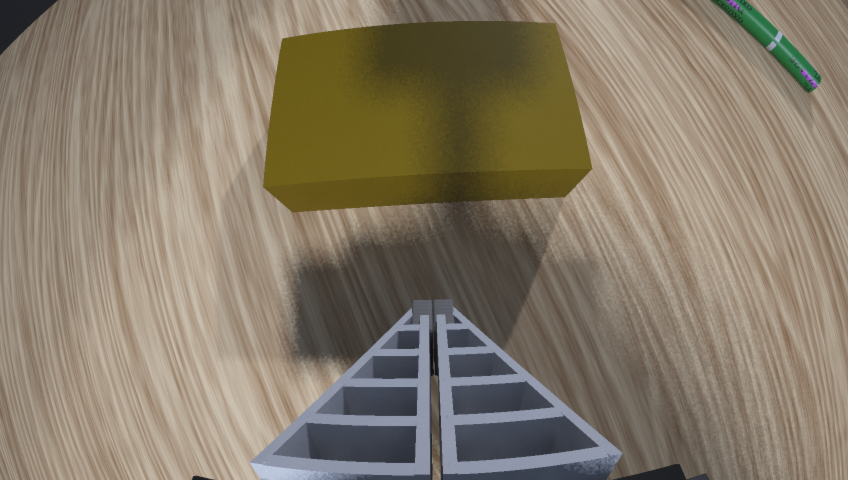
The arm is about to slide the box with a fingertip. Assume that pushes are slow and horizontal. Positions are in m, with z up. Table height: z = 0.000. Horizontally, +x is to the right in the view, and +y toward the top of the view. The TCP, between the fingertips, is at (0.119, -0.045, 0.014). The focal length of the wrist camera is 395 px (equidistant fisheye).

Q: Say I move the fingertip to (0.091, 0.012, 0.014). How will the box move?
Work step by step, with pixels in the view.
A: The push goes from (432, 322) to (352, 157).
In the view, it goes mostly up.
The center of mass is at (423, 110).
The push's line passes left of the center of mass.
Pushing up, left of the center of mass, turns it clockwise.
Answer: It slides, and turns clockwise by about 20° (seen from above).

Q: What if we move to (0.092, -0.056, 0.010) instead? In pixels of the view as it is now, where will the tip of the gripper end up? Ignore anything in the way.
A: (351, 355)

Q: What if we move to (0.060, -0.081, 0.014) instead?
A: (256, 424)
